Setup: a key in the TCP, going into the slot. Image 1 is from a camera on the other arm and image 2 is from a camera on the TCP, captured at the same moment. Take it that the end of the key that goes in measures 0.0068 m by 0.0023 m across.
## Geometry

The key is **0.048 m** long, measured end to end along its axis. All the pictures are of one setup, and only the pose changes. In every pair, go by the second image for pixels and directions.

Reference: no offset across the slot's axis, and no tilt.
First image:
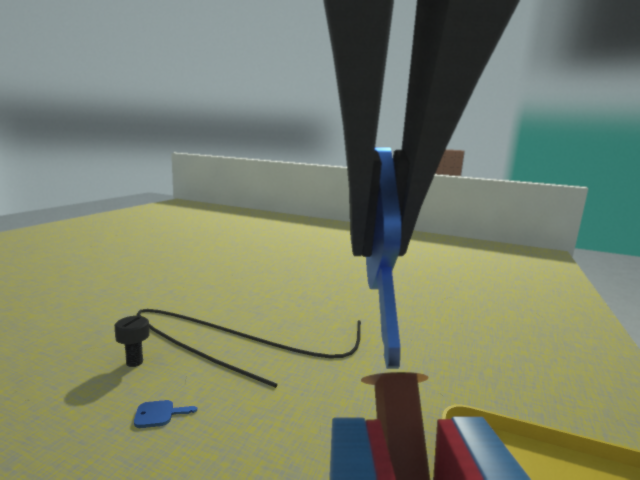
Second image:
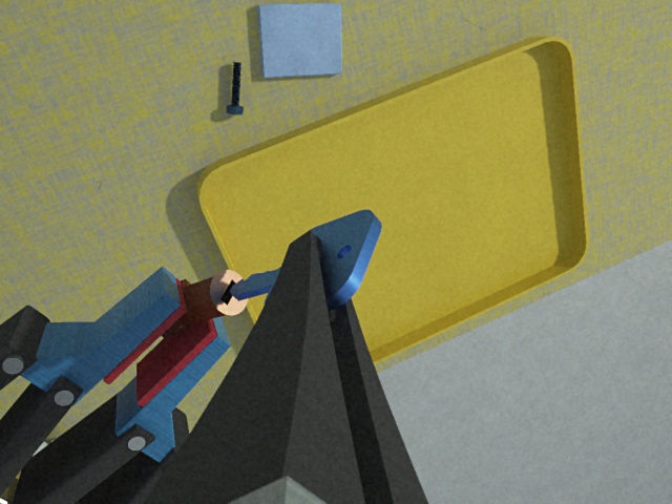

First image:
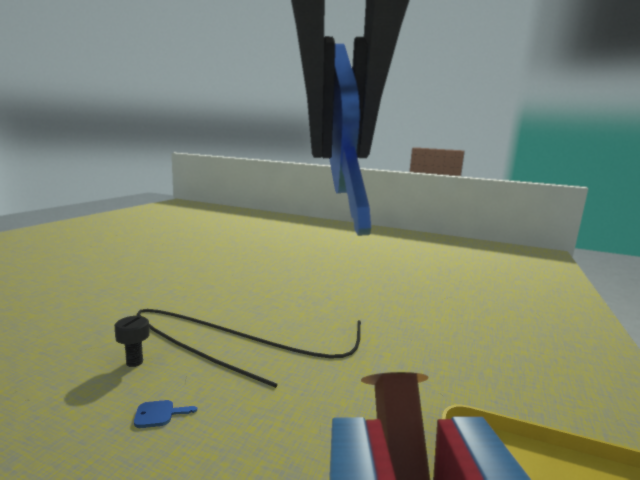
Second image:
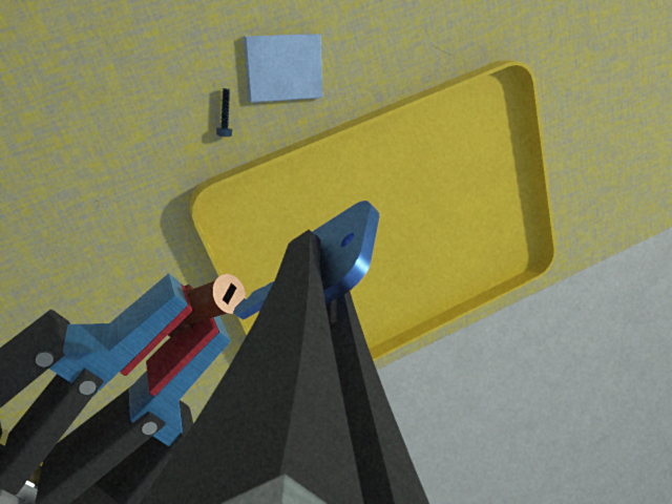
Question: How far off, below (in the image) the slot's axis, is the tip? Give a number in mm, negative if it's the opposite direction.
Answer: 5.8
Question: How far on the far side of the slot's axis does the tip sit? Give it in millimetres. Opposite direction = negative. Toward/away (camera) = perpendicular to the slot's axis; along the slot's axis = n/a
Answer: -17.8
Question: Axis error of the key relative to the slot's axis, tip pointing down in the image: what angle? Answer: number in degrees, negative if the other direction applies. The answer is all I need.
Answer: 9
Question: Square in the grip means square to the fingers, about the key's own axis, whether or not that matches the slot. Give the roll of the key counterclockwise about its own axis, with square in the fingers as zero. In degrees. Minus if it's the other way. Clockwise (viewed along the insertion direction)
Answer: 0
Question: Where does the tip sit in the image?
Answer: [237, 312]
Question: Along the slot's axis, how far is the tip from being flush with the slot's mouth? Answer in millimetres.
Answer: 22.1 mm

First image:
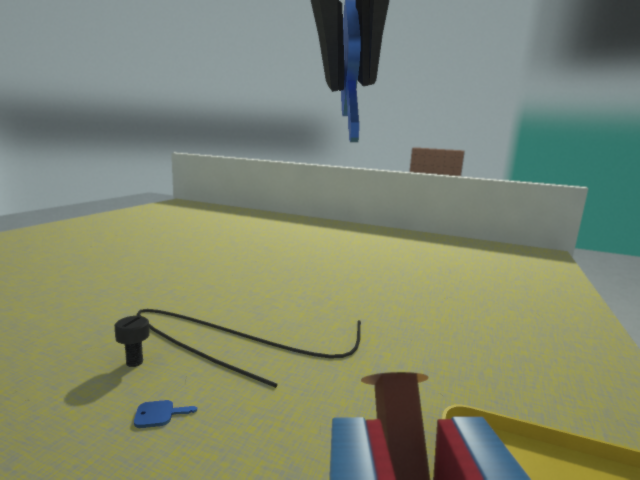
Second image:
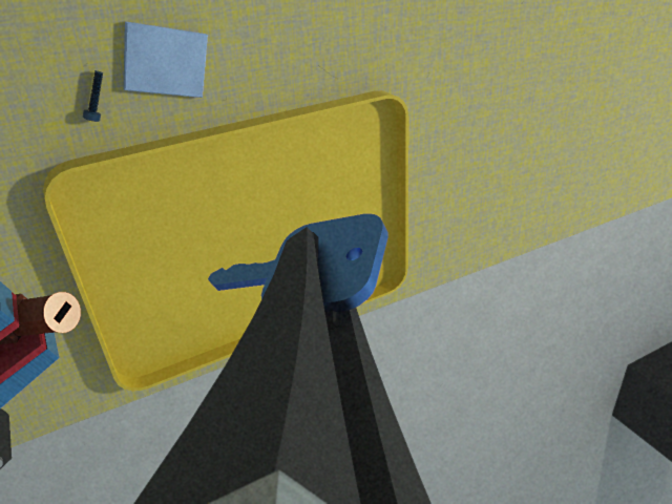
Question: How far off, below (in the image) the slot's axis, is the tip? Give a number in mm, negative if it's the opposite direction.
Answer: -3.7
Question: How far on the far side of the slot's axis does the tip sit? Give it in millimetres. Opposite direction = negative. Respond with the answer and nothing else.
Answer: -2.2
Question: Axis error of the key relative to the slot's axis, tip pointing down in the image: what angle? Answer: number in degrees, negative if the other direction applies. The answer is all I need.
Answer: 0
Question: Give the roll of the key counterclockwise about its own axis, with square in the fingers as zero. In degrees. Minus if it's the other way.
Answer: 1
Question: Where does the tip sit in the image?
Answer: [211, 279]
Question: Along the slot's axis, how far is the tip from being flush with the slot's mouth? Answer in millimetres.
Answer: 62.7 mm
